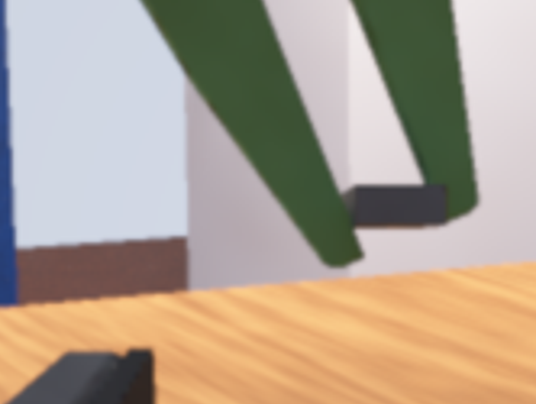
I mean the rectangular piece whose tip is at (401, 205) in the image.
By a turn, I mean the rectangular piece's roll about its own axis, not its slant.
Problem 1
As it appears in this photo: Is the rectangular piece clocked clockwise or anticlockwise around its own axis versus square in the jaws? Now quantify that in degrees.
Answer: 22.1° clockwise
